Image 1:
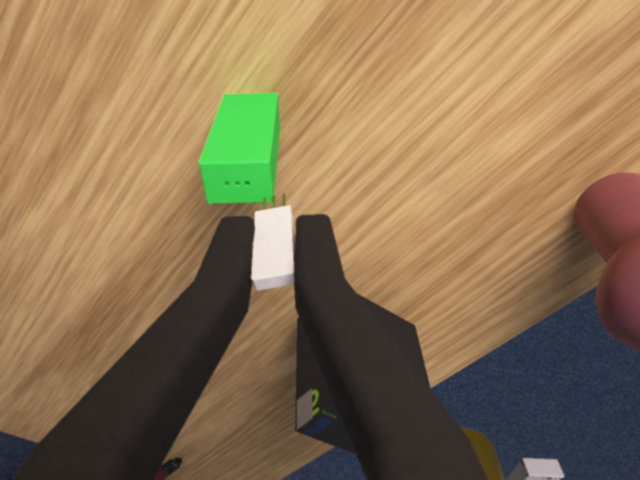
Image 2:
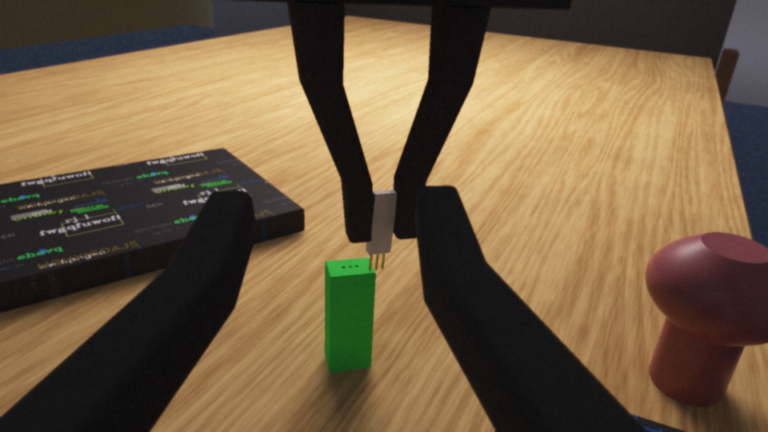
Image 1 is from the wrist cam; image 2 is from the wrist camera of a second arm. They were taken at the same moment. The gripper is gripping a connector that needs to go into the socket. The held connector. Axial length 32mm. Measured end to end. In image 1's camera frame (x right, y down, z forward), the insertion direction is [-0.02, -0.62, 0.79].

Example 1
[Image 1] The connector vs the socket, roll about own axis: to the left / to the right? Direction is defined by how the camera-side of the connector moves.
left
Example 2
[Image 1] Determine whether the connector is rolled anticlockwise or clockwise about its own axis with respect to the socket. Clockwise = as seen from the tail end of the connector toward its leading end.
anticlockwise
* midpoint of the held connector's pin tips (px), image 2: (376, 269)
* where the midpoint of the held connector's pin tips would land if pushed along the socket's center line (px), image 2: (376, 270)
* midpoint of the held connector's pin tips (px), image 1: (274, 197)
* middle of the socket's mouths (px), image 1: (237, 183)
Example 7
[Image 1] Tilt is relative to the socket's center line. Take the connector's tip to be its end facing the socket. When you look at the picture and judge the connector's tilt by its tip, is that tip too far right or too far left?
The tip is too far left.
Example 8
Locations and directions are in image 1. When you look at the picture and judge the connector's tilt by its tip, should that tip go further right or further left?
The tip should go further right.
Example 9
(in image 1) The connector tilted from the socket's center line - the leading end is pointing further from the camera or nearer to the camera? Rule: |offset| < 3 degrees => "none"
none
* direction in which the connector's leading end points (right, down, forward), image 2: [-0.10, 0.90, 0.42]
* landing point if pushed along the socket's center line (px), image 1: (274, 196)
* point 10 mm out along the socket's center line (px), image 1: (232, 205)
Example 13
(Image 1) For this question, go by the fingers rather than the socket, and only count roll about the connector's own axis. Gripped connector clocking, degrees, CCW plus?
+9°
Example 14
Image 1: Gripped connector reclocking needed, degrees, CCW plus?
-9°
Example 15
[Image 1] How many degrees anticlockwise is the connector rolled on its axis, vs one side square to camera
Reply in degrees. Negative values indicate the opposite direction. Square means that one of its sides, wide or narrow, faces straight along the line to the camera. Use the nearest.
13
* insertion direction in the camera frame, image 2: [-0.05, 0.90, 0.44]
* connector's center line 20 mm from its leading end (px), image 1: (274, 245)
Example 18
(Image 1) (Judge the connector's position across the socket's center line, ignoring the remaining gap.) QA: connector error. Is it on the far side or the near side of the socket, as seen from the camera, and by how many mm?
Far side, 1.9 mm
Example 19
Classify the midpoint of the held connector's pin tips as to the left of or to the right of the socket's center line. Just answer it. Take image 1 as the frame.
right
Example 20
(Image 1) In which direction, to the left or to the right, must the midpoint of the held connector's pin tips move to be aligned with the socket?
left
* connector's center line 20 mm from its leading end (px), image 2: (381, 222)
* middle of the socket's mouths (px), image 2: (350, 266)
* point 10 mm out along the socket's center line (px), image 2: (350, 243)
